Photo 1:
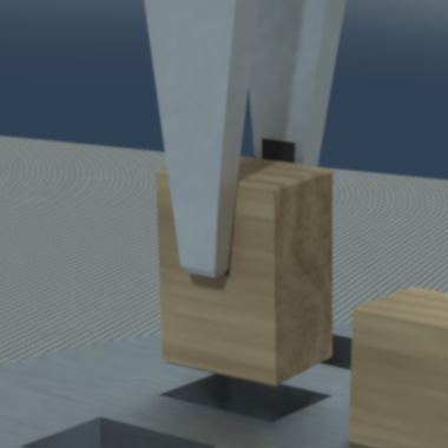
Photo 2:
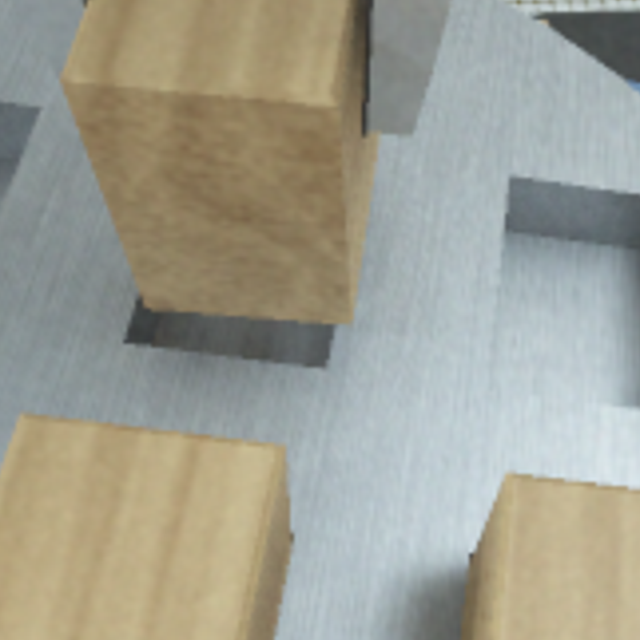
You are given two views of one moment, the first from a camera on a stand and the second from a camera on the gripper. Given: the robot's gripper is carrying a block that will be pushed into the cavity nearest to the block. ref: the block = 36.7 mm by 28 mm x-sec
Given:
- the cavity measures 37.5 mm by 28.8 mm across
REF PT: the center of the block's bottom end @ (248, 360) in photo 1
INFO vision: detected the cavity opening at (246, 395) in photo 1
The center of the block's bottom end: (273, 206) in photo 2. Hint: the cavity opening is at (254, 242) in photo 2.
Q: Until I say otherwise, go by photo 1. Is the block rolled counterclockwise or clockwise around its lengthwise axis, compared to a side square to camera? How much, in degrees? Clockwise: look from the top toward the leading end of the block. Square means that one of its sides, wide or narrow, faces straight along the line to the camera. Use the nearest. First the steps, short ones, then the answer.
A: Across its leading end, its midline runs from (196, 350) to (302, 372)
Square to the camera, that would run from (183, 362) to (312, 359)
So it's rolled about 35° clockwise
Answer: 35° clockwise
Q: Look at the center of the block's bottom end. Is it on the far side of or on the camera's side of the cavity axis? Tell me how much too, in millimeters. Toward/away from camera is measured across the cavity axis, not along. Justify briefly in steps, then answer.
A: Photo 1: leading end at (248, 360), cavity at (246, 395)
Photo 2: leading end at (273, 206), cavity at (254, 242)
Let g be the gap along the axis, d the offset away from photo 1's camera, and s the offset to the right in photo 1
s ≈ 0.4 mm
In photo 1 it looks 9.4 mm out along the axis: 0.95 g + 0.31 d = 9.4
In photo 2 it looks 3.1 mm across the axis (right is positive): 0.94 d + 0.34 s = 3.1
Solving: g = 8.9 mm, d = 3.2 mm
Answer: 3.2 mm to the far side
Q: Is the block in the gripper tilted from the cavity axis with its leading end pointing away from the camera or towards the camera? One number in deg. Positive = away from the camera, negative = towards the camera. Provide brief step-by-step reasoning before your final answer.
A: Leading end at (248, 360)
50 mm back along its center line: (245, 181)
If it were straight, that would be at (251, 180)
The difference has a component of 1.4 px towards the camera
At about 0.68 px/mm, that's 1.4 / 0.68 = 2.1 mm
Its top leans asin(2.1 / 50) = 2° that way, so its leading end points away from the camera
Answer: 2
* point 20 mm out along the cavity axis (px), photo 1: (247, 324)
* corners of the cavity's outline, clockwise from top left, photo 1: (158, 394), (223, 370), (332, 395), (271, 422)
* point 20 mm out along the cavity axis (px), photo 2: (248, 172)
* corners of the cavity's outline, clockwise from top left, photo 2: (189, 128), (368, 154), (327, 369), (123, 343)
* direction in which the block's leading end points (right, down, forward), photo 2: [-0.11, 0.58, 0.80]
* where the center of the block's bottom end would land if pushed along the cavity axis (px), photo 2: (275, 236)
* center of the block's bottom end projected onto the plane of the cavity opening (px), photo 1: (247, 391)
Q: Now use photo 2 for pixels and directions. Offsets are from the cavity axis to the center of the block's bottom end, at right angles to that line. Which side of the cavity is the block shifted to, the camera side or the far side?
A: The far side, 0.8 mm.
